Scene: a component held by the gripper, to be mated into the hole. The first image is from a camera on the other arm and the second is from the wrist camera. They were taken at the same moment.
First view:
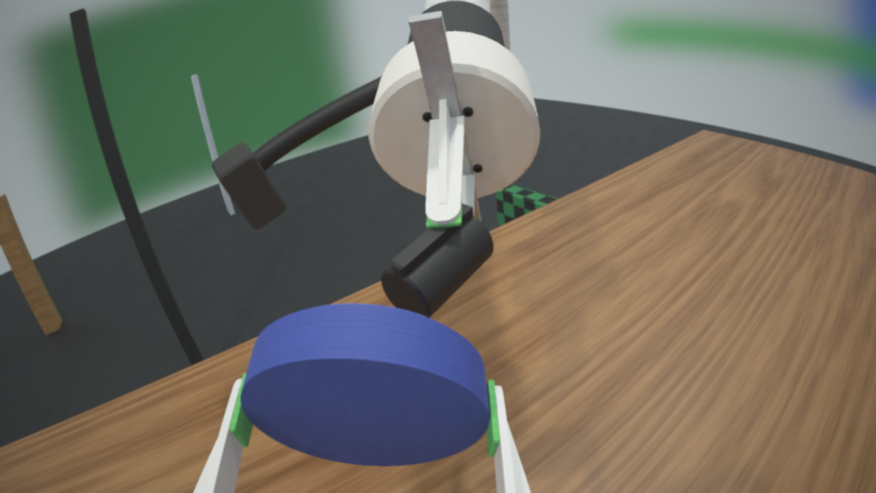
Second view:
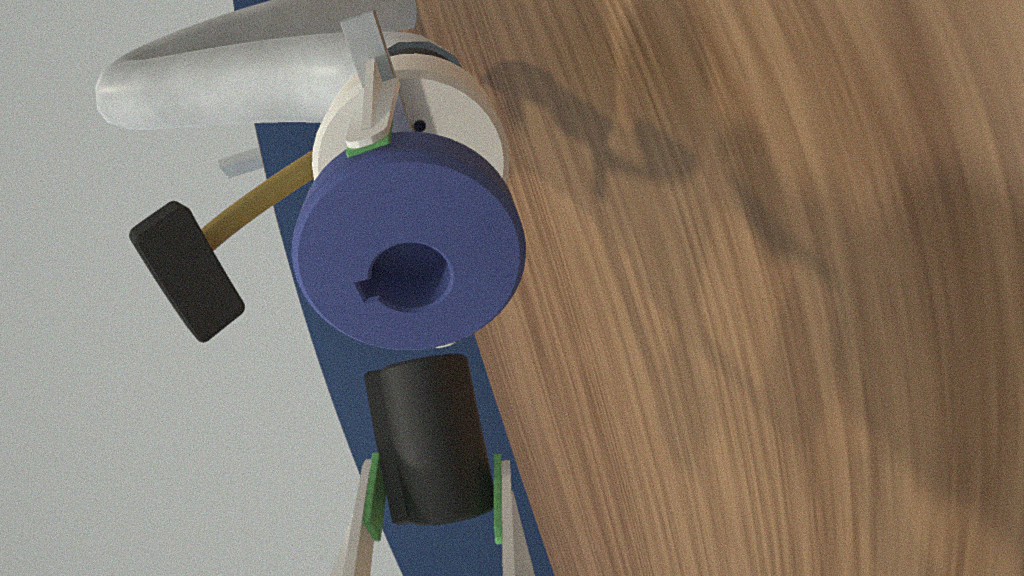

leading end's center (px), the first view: [403, 297]
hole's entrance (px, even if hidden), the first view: [381, 371]
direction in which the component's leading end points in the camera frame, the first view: [-0.64, 0.55, -0.54]
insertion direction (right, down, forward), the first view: [0.00, 0.66, -0.75]
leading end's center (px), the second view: [422, 362]
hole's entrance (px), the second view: [410, 278]
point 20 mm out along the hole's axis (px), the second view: [410, 321]
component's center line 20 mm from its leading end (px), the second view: [437, 439]
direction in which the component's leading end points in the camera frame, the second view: [-0.20, -0.95, 0.24]
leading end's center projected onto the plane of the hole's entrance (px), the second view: [420, 291]
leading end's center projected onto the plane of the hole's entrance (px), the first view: [399, 373]
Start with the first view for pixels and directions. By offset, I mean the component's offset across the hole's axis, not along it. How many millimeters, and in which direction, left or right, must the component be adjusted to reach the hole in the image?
5 mm, left
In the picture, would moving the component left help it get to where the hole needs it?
Yes
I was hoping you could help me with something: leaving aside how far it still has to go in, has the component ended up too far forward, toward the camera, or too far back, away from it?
back
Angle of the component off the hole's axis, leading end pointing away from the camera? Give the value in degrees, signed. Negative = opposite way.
8
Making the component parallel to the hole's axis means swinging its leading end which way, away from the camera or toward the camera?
toward
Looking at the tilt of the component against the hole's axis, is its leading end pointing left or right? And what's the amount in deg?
left, 39°
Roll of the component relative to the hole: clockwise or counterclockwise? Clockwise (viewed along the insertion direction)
clockwise
